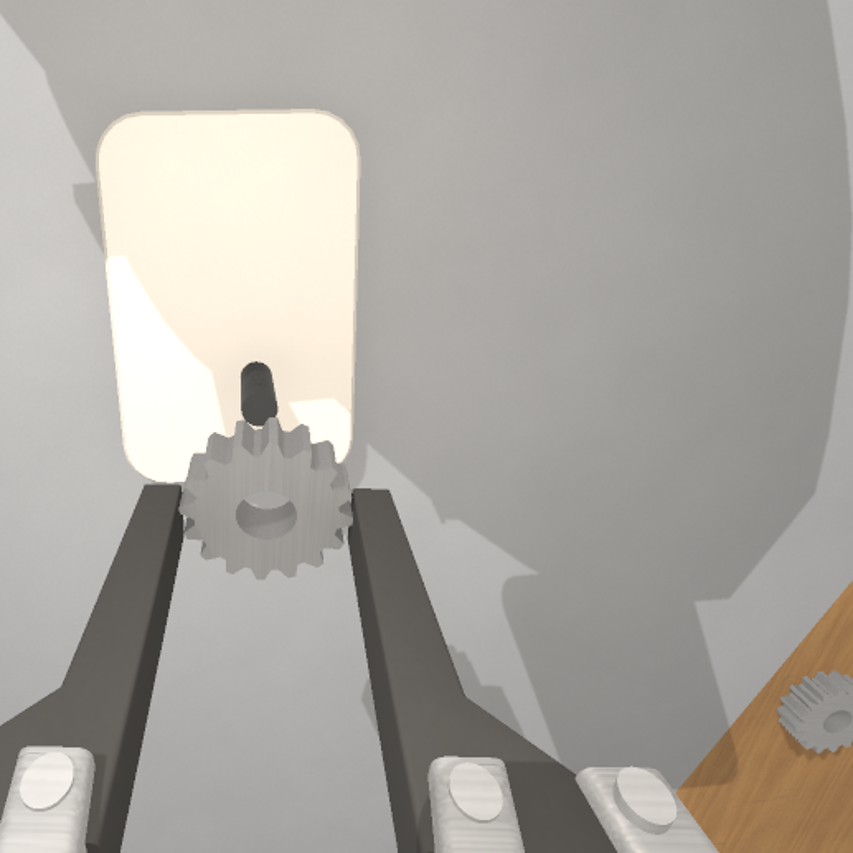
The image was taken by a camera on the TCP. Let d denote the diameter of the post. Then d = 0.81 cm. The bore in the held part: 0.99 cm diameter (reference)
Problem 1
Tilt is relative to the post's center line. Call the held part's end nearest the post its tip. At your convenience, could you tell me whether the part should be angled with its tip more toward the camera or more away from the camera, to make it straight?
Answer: Away

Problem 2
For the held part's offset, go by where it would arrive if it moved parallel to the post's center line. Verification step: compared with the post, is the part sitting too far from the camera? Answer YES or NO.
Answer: YES

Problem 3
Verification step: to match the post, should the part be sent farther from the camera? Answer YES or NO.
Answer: NO

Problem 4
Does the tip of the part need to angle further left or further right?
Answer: Further left
